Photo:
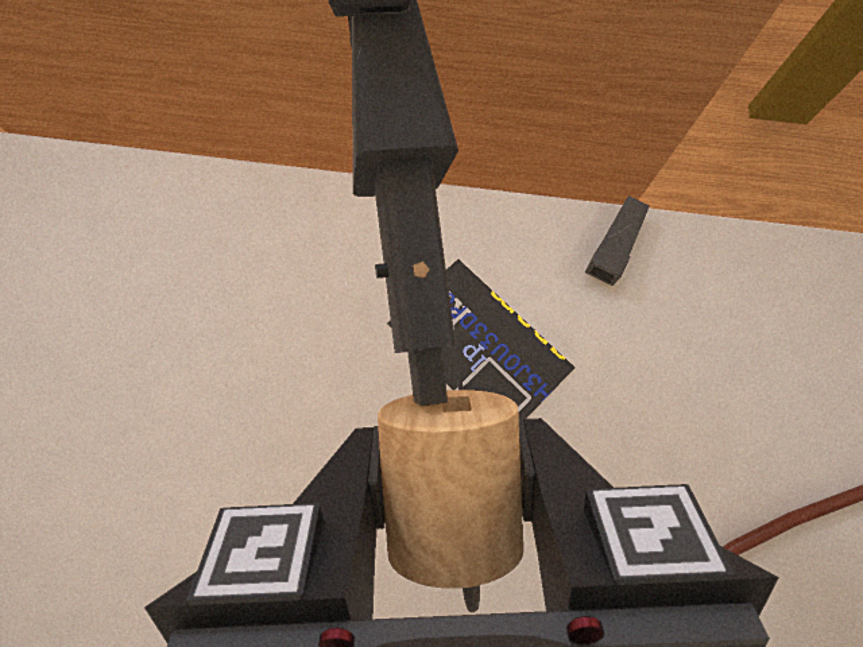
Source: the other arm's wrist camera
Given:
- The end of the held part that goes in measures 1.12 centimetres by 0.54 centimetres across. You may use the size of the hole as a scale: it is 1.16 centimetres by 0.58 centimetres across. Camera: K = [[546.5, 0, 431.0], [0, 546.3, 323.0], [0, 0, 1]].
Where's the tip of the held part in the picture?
(430, 402)

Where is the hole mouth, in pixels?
(456, 403)

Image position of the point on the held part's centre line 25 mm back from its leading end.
(415, 282)

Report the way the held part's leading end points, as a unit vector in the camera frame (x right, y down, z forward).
[0.13, 0.99, -0.06]

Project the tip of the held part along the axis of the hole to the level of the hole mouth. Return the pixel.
(430, 408)

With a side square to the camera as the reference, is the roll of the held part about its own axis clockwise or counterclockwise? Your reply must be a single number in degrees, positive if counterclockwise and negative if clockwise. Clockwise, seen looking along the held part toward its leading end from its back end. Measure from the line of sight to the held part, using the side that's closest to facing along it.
9

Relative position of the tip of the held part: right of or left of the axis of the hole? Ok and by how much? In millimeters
5 mm left

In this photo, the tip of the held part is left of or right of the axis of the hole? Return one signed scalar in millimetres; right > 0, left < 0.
-5

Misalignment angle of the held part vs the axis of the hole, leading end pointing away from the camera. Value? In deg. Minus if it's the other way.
-10

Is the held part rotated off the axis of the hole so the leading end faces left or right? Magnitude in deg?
4° right

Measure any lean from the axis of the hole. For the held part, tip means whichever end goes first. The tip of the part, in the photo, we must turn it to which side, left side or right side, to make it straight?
left

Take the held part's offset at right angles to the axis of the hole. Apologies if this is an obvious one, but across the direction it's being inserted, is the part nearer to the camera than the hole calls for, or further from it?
nearer

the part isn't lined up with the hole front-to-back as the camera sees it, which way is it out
forward, toward the camera

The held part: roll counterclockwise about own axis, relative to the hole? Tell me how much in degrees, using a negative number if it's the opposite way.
11
